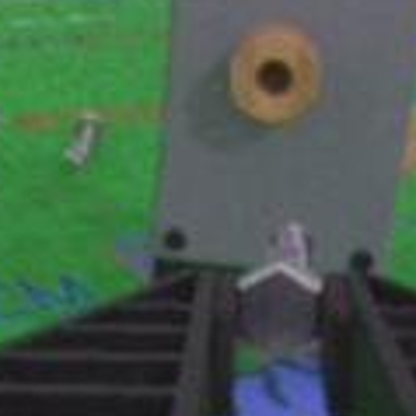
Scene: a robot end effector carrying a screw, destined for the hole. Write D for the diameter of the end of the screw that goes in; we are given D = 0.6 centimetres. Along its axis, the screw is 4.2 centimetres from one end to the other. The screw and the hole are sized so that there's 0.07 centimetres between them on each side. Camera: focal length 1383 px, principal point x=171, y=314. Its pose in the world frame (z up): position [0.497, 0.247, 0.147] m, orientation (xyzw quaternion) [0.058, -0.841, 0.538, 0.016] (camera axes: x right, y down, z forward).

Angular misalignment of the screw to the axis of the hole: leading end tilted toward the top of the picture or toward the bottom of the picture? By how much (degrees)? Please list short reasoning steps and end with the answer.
Leading end at x=290, y=243
30 mm back along its center line: x=282, y=288
If it were straight, that would be at x=290, y=336
The difference has a component of 45.8 px toward the top of the picture
At about 7.7 px/mm, that's 45.8 / 7.7 = 5.9 mm
Its rear end leans asin(5.9 / 30) = 11° that way, so its leading end points toward the bottom of the picture
=> down, 11 deg

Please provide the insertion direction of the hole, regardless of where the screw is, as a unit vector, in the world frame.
[0.00, -1.00, 0.00]

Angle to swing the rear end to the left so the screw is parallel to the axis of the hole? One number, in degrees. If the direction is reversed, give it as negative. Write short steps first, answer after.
Leading end at x=290, y=243
30 mm back along its center line: x=282, y=288
If it were straight, that would be at x=290, y=336
The difference has a component of 9.7 px to the left
At about 8.48 px/mm, that's 9.7 / 8.48 = 1.1 mm
Its rear end leans asin(1.1 / 30) = 2° that way, so its leading end points to the right
=> -2

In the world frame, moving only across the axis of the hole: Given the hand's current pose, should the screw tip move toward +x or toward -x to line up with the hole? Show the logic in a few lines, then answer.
Move to the right ≈ -3.4 mm, along [-1.00, 0.00, 0.09]
Move toward the bottom of the picture ≈ 0.1 mm, along [-0.09, 0.00, -1.00]
x: -3.4 × -1.0 + 0.1 × -0.09 = 3.4 mm
=> +x

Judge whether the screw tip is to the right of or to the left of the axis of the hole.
right

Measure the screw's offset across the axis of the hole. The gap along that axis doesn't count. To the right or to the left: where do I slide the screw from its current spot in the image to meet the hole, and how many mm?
To the left, 3.4 mm

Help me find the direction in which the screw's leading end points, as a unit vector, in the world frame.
[-0.06, -0.98, -0.19]

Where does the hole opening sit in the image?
x=273, y=79

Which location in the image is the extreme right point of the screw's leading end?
x=311, y=244

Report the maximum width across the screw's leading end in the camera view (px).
42 px

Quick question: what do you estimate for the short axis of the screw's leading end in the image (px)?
41 px

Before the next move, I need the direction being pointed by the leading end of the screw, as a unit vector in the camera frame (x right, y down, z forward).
[0.12, -0.22, 0.97]

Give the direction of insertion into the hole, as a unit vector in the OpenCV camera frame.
[0.08, -0.41, 0.91]

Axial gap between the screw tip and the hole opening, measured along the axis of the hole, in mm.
Unclear from nearly end-on: probably 62 to 91 mm. A side view would help.

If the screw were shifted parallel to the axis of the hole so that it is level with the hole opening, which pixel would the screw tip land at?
x=291, y=79

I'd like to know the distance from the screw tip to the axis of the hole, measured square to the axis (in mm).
3.4 mm
